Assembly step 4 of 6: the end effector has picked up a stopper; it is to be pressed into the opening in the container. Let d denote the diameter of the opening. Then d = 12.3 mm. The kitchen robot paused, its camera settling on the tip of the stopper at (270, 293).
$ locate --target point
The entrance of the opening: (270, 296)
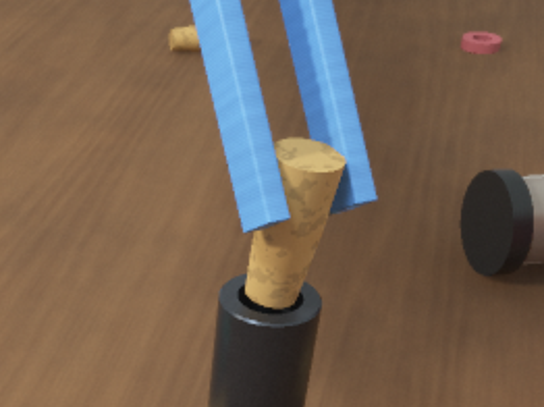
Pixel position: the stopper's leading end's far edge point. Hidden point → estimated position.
(272, 280)
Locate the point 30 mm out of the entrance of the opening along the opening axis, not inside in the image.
(290, 147)
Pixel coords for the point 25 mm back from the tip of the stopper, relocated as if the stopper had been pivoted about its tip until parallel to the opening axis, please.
(287, 170)
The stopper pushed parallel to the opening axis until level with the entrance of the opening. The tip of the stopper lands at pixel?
(270, 296)
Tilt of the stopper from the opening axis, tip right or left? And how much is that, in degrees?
left, 6°
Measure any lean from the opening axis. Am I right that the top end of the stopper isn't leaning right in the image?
No
